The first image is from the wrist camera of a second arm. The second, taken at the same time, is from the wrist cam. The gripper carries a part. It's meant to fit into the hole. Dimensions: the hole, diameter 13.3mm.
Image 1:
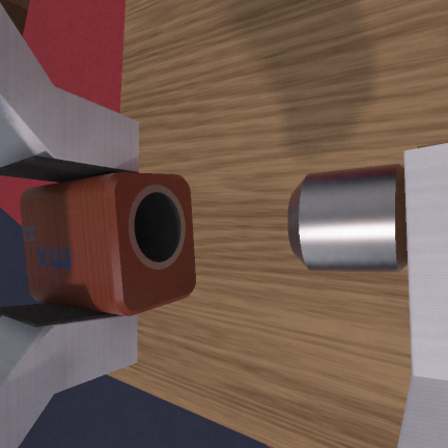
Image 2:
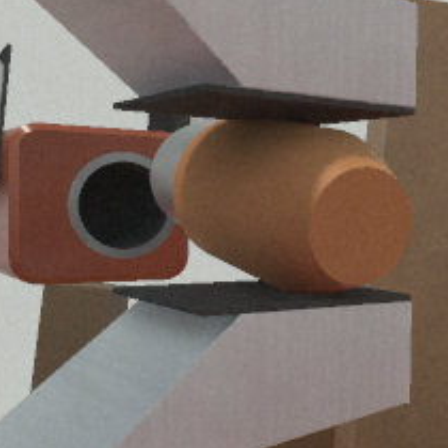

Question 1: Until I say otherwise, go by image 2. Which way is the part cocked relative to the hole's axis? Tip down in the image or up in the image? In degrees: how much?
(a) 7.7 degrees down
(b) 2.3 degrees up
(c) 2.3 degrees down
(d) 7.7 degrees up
d

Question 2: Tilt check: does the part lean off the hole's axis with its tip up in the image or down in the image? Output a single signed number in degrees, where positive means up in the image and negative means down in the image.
7.7

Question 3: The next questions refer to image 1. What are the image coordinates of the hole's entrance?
(159, 227)

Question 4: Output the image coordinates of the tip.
(297, 223)

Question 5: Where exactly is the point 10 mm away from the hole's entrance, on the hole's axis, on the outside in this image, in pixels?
(201, 225)

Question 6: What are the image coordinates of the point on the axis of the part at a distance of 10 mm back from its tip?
(379, 219)

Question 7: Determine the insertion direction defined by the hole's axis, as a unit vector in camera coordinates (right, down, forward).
[-0.76, -0.02, 0.65]

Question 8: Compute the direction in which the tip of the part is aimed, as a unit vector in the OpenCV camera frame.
[-0.84, 0.00, 0.54]

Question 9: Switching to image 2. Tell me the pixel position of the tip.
(198, 174)

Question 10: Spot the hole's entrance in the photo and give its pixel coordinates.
(124, 205)

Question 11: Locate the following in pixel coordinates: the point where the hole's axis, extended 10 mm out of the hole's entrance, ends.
(146, 206)

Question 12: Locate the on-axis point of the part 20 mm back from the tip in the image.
(270, 197)

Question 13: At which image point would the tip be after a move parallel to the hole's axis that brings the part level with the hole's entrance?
(124, 177)

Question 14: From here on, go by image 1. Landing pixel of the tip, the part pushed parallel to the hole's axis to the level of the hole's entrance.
(143, 229)

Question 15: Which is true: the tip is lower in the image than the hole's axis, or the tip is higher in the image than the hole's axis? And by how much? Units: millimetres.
0.2 mm lower
